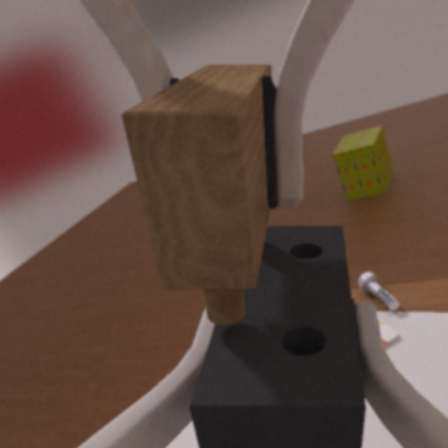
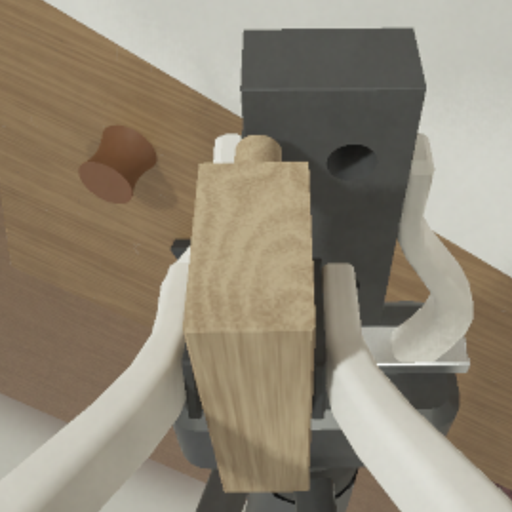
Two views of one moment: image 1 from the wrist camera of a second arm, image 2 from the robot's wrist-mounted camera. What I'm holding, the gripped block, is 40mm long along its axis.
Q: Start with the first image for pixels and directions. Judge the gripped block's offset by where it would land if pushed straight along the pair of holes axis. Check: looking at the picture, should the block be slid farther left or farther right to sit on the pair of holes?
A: Farther right

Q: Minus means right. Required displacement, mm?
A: -15 mm

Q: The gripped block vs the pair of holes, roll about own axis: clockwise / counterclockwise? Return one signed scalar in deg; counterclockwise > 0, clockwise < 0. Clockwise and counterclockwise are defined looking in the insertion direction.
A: 0

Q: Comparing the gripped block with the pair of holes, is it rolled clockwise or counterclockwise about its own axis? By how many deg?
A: 0°

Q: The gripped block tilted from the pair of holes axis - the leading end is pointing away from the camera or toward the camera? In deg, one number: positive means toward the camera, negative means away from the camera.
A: 0

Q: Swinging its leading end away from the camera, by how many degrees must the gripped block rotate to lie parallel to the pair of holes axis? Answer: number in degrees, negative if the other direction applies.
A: 0

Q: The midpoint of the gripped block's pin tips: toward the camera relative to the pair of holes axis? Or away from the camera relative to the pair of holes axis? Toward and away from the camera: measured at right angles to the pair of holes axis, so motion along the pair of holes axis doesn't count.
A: Away

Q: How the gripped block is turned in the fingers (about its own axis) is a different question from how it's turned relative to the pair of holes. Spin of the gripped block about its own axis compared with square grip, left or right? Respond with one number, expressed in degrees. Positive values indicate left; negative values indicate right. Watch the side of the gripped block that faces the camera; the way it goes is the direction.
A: 0
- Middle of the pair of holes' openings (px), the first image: [305, 288]
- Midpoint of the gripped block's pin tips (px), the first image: [239, 269]
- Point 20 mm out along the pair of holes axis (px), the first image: [304, 206]
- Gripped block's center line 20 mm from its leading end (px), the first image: [230, 187]
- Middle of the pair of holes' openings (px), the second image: [345, 231]
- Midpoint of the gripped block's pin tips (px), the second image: [262, 223]
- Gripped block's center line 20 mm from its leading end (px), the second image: [261, 314]
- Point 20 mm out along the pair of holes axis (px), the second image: [352, 319]
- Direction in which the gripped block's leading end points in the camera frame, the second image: [-0.01, -0.78, 0.62]
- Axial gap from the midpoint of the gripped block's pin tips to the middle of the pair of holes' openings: 2 mm
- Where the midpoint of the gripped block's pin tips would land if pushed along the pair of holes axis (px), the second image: [263, 214]
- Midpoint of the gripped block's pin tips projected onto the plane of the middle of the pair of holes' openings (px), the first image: [240, 276]

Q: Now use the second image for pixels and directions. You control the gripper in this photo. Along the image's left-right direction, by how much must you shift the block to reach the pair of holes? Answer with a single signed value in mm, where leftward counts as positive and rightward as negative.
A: -16 mm
